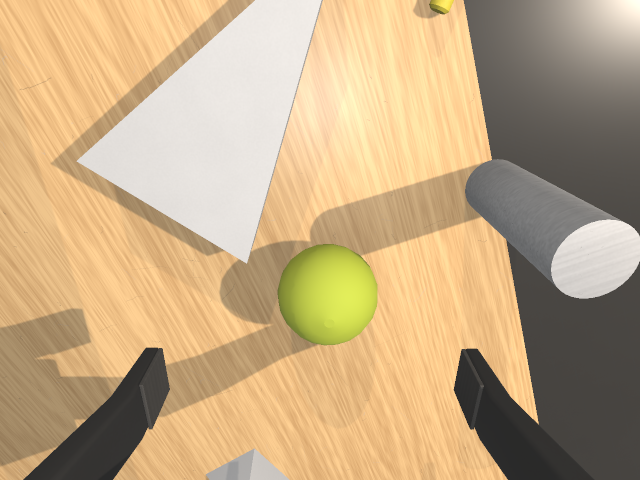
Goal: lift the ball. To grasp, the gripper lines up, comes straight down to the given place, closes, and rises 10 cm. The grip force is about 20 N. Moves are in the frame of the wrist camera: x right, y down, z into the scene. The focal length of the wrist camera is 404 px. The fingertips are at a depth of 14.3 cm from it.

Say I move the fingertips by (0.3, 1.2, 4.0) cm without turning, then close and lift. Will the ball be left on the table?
Yes

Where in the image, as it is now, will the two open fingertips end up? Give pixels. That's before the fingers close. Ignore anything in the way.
(206, 366) and (433, 366)

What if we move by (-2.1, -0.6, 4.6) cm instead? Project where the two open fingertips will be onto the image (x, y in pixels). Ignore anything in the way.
(159, 325) and (379, 326)

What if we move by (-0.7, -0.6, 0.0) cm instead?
(146, 352) and (437, 353)
